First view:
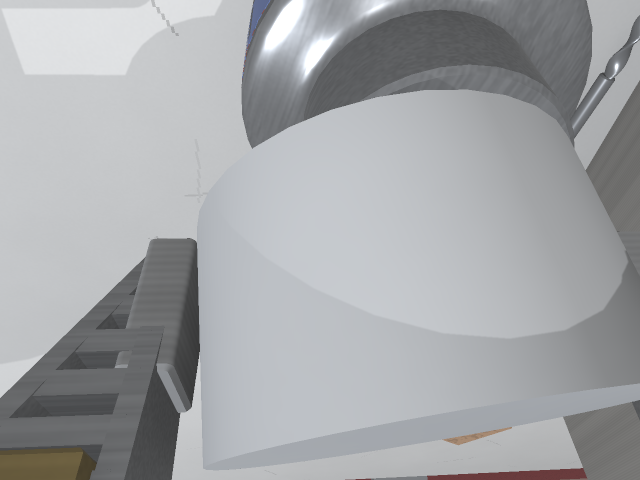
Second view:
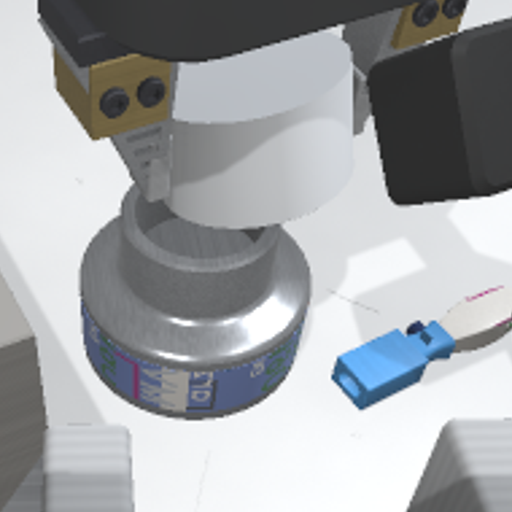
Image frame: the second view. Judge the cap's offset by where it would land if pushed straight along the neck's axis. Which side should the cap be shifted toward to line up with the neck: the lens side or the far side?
the lens side
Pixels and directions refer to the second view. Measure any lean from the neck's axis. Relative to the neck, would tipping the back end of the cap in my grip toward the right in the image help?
Yes
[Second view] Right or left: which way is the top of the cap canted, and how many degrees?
Left, 12.8 degrees
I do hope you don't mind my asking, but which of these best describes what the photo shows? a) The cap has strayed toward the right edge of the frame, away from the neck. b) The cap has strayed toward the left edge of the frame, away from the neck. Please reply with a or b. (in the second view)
a
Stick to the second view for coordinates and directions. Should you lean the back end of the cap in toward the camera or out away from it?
toward
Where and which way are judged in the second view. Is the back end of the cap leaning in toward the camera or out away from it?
away
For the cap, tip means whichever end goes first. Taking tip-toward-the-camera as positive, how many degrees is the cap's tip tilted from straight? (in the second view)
7.9 degrees
